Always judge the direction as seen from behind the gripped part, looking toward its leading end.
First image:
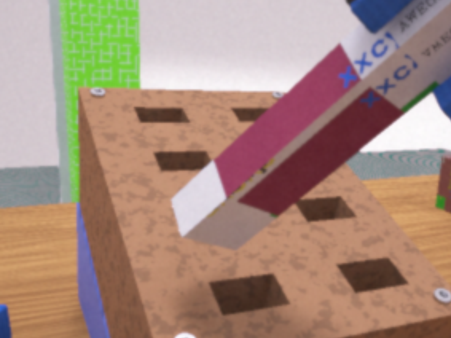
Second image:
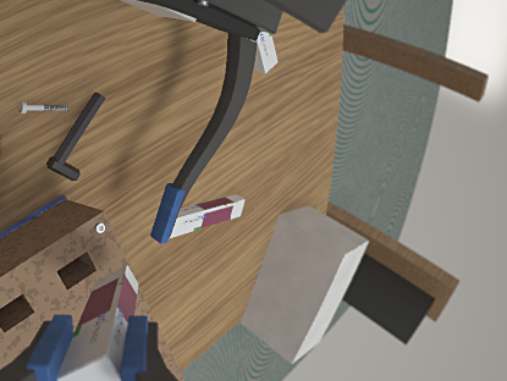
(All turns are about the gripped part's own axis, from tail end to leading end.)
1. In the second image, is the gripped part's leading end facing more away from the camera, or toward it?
Away
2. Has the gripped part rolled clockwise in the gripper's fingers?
No
